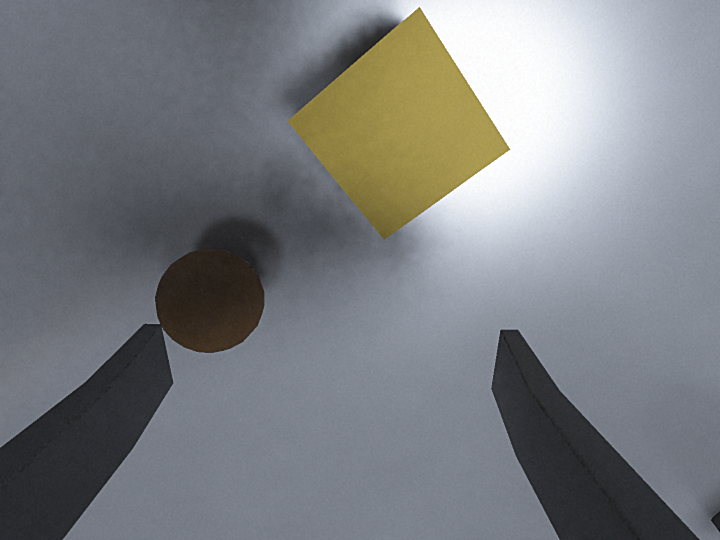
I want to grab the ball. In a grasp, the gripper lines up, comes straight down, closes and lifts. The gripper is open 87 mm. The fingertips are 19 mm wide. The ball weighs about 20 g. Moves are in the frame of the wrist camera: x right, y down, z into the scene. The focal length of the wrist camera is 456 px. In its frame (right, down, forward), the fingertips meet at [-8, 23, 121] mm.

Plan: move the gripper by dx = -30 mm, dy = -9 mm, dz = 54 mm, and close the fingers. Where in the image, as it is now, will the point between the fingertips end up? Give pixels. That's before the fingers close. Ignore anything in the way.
[262, 308]

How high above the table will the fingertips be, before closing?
24 mm

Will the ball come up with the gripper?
Yes

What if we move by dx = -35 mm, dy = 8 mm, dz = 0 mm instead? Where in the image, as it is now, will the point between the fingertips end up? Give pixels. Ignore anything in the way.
[198, 388]

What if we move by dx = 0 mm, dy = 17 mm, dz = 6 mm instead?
[330, 416]

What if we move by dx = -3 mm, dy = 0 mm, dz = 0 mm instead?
[318, 357]
